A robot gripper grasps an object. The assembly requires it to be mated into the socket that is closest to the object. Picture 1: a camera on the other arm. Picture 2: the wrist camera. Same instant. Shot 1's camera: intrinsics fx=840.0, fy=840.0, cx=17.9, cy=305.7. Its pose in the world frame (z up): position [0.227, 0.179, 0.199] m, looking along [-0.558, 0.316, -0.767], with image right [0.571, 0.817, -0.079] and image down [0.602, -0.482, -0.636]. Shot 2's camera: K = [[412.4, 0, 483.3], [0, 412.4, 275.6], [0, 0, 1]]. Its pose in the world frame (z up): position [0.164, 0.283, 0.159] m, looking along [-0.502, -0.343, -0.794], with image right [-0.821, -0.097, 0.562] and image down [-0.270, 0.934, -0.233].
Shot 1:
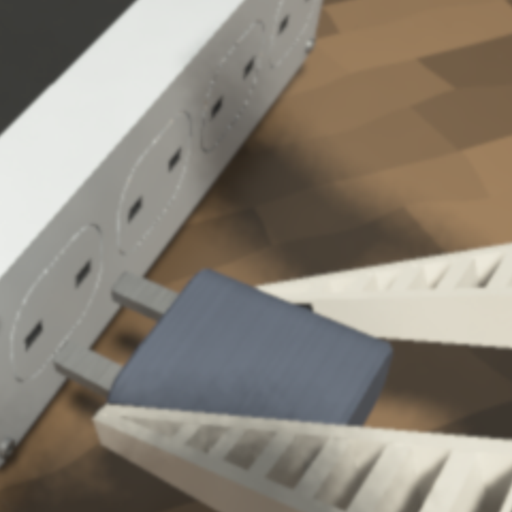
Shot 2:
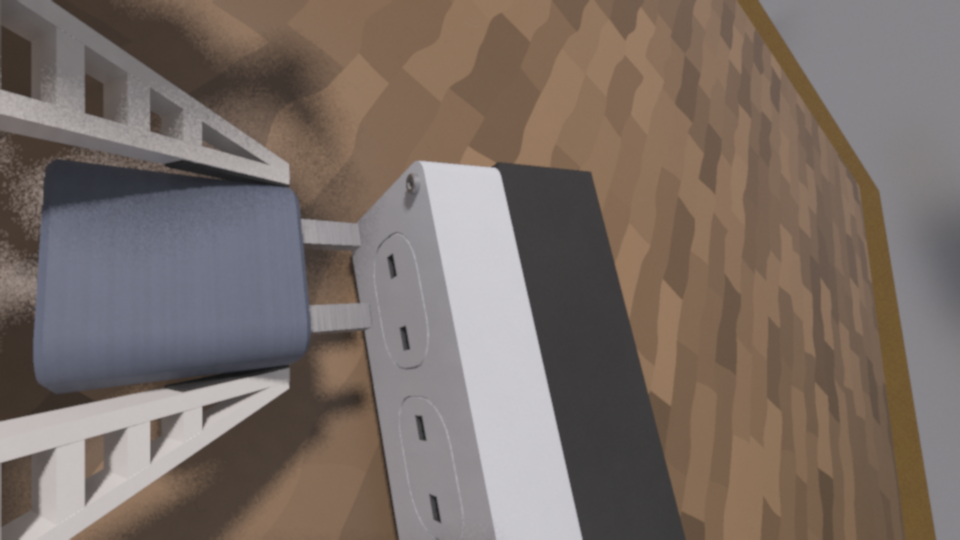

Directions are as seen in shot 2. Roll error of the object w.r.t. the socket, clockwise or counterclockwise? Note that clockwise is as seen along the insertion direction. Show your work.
Across its tip, its midline runs from (357, 226) to (370, 328)
Matched to the socket, that would run from (358, 225) to (368, 329)
So it's rolled about 4° counterclockwise
Answer: counterclockwise
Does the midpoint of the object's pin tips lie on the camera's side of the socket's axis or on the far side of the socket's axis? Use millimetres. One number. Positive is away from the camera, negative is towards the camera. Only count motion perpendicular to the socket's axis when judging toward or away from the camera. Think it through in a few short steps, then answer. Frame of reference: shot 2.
Shot 2: tip at (363, 276), socket at (398, 301)
Shot 1: tip at (89, 319), socket at (59, 303)
Let g be the gap along the axis, d the offset away from shot 2's camera, and s the offset downward in shot 2
s ≈ -8.3 mm
In shot 2 it looks 8.1 mm out along the axis: 0.91 g + 0.41 d + 0.01 s = 8.1
In shot 1 it looks 0.2 mm across the axis (down is positive): 0.69 d - 0.72 s = 0.2
Solving: g = 12.8 mm, d = -8.4 mm
Answer: -8.4
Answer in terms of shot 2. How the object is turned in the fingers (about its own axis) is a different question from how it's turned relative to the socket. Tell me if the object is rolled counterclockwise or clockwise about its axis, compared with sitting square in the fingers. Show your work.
Across its tip, its midline runs from (357, 226) to (370, 328)
Square in the fingers, that would run from (363, 222) to (363, 329)
So it's rolled about 18° counterclockwise
Answer: counterclockwise
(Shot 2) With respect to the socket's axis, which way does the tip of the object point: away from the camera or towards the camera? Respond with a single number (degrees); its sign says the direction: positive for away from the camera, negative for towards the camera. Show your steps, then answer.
If it were straight, the object would be seen about 70° from end-on
It's seen about 67° from end-on
Its tail end leans 70 - 67 = 3° towards the camera, so its tip points away from the camera
Answer: 3
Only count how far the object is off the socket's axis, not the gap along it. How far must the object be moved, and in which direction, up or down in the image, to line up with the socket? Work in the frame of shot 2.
8.3 mm down
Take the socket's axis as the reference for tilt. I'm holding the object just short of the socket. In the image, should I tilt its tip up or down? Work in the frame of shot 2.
Up
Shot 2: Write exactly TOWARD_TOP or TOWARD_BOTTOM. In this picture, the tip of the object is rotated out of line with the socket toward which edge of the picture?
TOWARD_BOTTOM
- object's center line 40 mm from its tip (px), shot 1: (257, 399)
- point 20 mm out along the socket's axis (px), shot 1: (133, 337)
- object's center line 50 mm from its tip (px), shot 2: (109, 276)
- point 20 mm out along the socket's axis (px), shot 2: (329, 310)
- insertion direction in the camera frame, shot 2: [0.80, -0.08, 0.59]
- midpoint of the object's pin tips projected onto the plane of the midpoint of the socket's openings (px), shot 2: (407, 272)
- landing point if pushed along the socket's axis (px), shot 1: (41, 296)
